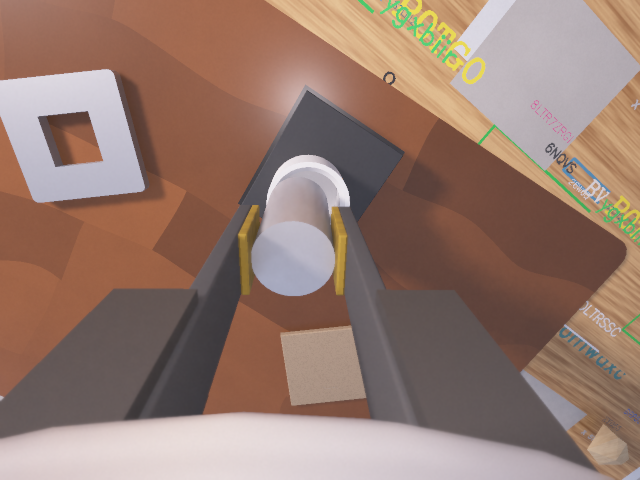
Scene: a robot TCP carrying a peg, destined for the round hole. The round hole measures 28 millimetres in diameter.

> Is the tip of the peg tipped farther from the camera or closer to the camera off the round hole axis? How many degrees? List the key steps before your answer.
Tip at (298, 206)
50 mm back along its center line: (293, 259)
If it were straight, that would be at (295, 250)
The difference has a component of 9.2 px farther from the camera
At about 3.04 px/mm, that's 9.2 / 3.04 = 3.0 mm
Its tail end leans asin(3.0 / 50) = 3° that way, so its tip points closer to the camera
Final answer: 3° closer
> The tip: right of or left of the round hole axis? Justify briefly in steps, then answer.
Tip at (298, 206), round hole at (308, 203)
Gap along the axis ≈ 2.5 mm
Pushed straight in, it lands at (298, 204)
Its miss has a component of 10.1 px left
Scale that way ≈ 2.29 px/mm
Offset = 10.1 / 2.29 = 4.4 mm
Final answer: Left
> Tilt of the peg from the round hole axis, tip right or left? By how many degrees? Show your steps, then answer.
Tip at (298, 206)
50 mm back along its center line: (293, 259)
If it were straight, that would be at (295, 250)
The difference has a component of 2.6 px left
At about 3.31 px/mm, that's 2.6 / 3.31 = 0.8 mm
Its tail end leans asin(0.8 / 50) = 1° that way, so its tip points right
Final answer: 1° right
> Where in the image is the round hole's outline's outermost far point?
(308, 234)
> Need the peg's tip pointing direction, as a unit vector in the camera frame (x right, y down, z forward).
[-0.02, -0.41, 0.91]
